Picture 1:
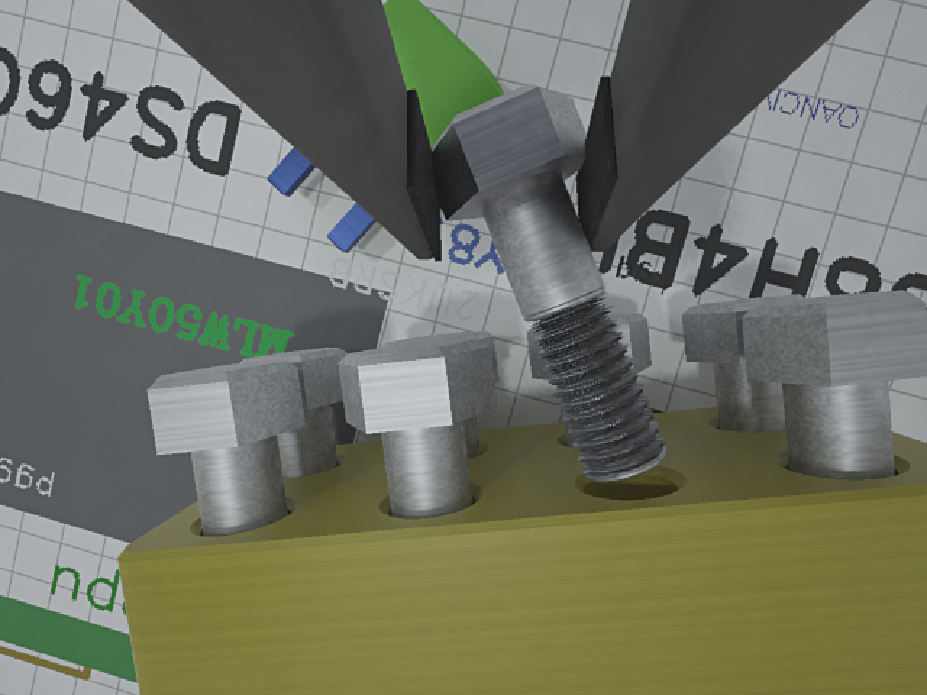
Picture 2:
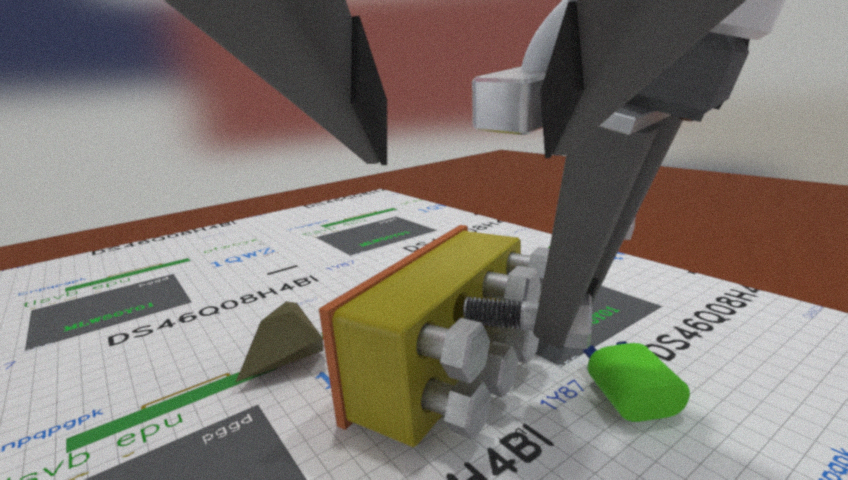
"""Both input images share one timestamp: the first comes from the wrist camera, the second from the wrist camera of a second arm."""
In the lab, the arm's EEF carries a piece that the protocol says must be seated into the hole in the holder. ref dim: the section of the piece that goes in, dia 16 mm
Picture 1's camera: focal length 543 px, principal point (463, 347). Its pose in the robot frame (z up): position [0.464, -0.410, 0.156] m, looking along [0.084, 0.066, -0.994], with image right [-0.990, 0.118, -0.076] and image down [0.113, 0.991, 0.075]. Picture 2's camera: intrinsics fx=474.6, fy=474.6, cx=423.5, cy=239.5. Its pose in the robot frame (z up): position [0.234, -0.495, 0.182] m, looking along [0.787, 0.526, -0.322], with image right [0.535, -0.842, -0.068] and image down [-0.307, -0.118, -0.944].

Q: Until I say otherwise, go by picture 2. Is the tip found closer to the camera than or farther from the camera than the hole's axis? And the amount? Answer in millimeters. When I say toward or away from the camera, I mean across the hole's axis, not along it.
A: Farther, 0.2 mm
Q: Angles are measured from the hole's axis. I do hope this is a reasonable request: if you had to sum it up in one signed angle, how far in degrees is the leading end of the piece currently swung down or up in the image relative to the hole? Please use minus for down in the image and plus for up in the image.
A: -7.3°
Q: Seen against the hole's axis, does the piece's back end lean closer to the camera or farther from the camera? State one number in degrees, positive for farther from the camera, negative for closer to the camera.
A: 13.0
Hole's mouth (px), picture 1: (628, 480)
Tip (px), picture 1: (626, 464)
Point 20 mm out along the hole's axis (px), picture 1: (617, 372)
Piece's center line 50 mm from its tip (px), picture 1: (527, 209)
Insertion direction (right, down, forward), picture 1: [0.12, 0.99, 0.07]
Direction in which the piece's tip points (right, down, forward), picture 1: [0.37, 0.93, 0.04]
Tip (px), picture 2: (466, 310)
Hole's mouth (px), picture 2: (461, 309)
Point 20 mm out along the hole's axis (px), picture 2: (493, 316)
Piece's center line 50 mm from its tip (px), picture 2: (558, 318)
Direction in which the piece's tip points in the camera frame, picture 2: [-0.95, -0.04, 0.30]
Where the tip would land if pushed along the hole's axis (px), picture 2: (461, 309)
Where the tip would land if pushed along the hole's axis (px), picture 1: (627, 479)
